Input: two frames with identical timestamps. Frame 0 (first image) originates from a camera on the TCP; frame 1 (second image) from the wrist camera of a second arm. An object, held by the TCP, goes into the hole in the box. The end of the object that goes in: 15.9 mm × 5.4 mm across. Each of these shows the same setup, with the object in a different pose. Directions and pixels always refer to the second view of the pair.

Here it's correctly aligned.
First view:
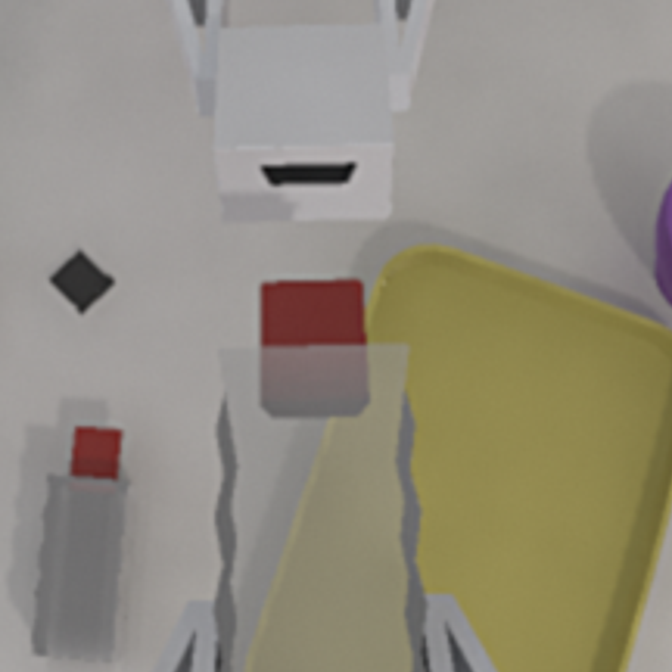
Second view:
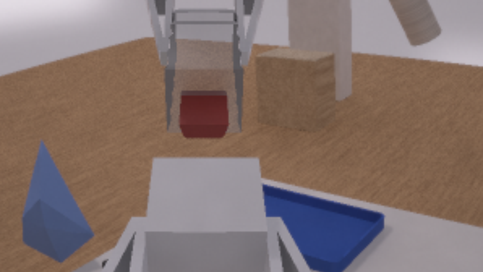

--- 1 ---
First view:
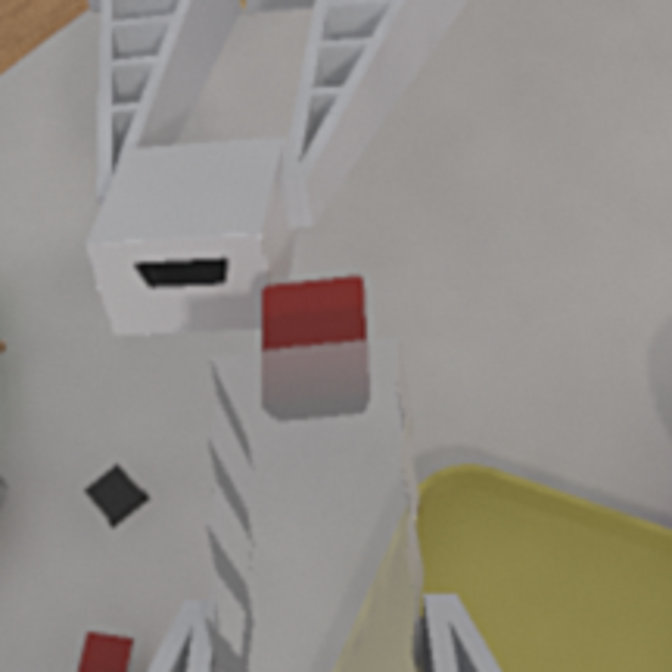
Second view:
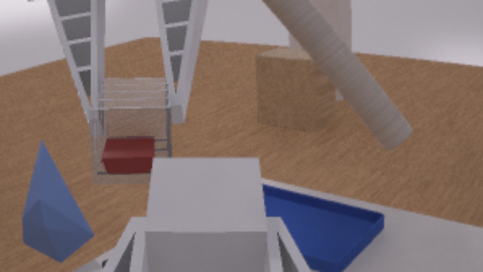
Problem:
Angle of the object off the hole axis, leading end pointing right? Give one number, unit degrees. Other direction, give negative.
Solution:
+3

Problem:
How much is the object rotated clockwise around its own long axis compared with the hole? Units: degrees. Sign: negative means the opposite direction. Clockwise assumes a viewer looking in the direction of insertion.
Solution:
-1

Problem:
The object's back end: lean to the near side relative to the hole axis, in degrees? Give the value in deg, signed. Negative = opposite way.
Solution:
-18
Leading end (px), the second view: (128, 165)
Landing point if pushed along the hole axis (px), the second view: (126, 177)
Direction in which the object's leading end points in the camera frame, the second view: [0.10, 0.30, -0.95]

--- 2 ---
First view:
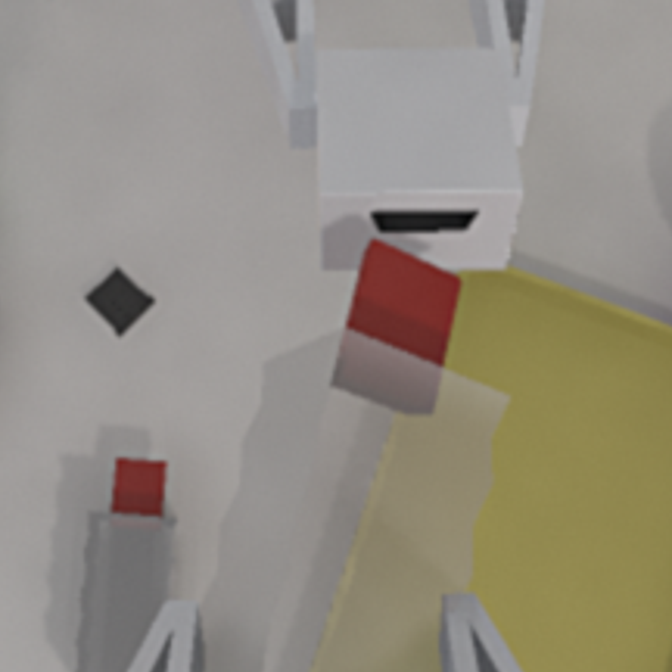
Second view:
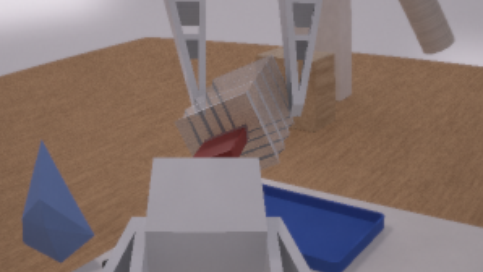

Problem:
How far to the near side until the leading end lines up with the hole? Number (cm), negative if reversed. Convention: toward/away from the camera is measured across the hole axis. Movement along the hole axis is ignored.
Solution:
+0.09

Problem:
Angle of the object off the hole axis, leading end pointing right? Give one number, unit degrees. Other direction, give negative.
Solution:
-15

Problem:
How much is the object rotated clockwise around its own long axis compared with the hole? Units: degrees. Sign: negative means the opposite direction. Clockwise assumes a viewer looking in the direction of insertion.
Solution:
+29

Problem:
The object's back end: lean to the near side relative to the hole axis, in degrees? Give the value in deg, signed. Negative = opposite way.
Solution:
-12
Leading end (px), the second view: (212, 165)
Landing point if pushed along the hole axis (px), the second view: (212, 179)
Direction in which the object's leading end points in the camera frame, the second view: [-0.25, 0.38, -0.89]

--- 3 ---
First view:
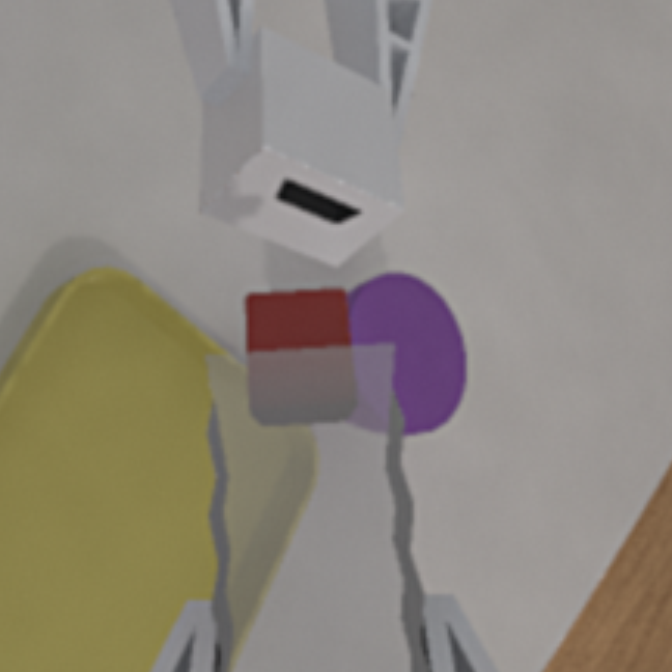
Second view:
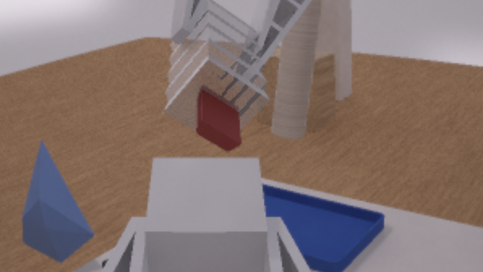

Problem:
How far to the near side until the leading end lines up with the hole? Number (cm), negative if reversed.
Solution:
+0.11

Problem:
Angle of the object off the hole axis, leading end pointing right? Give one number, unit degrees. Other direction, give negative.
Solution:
0

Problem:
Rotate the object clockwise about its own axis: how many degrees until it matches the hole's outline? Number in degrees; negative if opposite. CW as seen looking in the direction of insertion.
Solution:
+37

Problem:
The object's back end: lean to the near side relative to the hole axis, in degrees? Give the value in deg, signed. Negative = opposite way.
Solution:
+2
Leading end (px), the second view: (217, 138)
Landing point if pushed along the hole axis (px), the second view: (218, 180)
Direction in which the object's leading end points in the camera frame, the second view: [0.01, 0.61, -0.80]

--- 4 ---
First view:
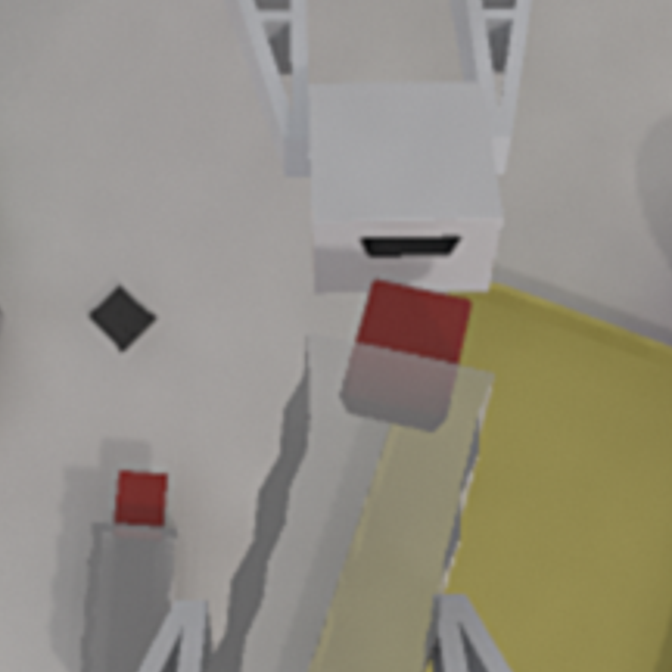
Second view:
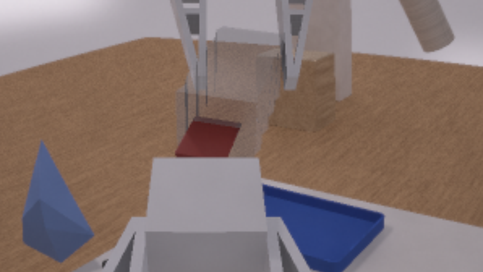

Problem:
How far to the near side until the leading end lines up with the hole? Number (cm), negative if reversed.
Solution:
+0.18

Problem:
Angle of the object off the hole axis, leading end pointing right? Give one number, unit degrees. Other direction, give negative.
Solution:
-16

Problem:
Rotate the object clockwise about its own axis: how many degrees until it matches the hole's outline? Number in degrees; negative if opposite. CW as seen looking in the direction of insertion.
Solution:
0
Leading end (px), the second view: (199, 163)
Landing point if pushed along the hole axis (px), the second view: (199, 182)
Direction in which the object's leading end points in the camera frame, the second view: [-0.26, 0.55, -0.79]
